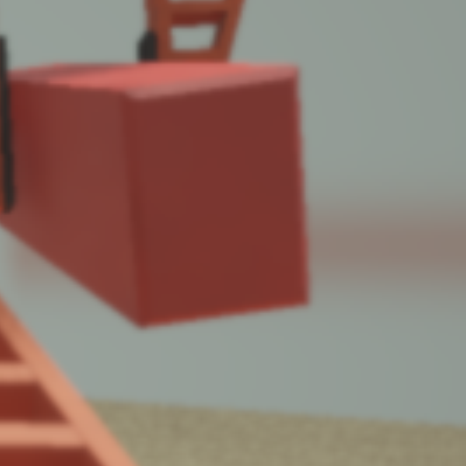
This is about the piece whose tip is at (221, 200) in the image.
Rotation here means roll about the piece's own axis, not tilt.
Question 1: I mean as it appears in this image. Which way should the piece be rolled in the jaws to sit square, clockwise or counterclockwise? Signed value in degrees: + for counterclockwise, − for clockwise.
-6
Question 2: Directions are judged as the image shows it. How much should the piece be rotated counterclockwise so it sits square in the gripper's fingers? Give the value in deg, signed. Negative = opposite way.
-6
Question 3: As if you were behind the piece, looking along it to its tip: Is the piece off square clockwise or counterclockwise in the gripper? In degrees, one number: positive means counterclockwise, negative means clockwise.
-6
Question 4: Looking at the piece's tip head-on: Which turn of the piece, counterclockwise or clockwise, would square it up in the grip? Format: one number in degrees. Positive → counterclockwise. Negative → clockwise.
-6
